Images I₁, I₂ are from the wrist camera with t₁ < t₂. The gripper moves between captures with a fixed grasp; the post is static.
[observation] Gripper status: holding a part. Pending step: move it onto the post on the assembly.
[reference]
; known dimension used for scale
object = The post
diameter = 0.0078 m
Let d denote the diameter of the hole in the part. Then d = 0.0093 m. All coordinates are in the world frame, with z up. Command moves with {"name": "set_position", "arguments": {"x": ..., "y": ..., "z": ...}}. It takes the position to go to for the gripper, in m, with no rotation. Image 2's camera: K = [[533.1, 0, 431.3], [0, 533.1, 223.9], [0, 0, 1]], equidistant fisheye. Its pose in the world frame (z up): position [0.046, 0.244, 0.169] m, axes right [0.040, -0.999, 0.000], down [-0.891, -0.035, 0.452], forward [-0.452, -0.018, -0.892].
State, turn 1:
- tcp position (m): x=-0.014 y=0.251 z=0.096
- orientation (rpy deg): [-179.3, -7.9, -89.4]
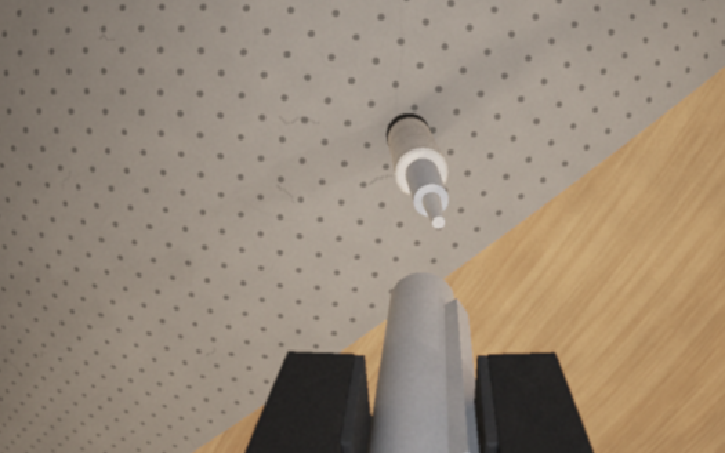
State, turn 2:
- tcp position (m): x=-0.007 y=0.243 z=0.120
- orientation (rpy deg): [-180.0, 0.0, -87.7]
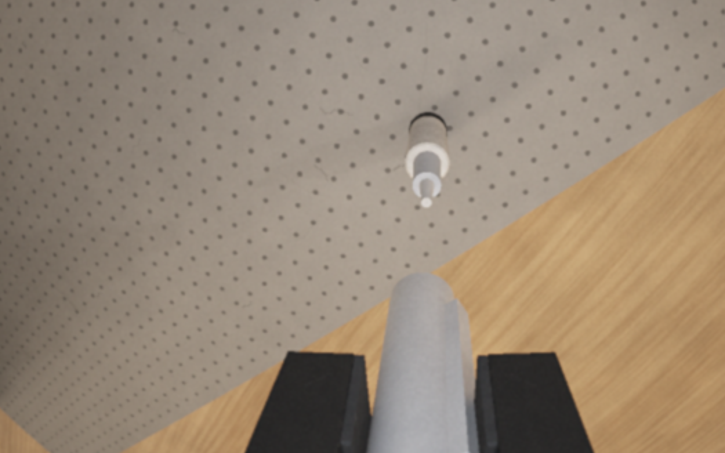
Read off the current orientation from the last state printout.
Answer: [-180.0, 0.0, -87.7]

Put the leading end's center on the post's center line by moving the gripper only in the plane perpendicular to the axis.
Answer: {"name": "set_position", "arguments": {"x": 0.000, "y": 0.243, "z": 0.120}}

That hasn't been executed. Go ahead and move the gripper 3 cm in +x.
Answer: {"name": "set_position", "arguments": {"x": 0.023, "y": 0.243, "z": 0.120}}

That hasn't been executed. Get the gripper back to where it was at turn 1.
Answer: {"name": "set_position", "arguments": {"x": -0.014, "y": 0.251, "z": 0.096}}
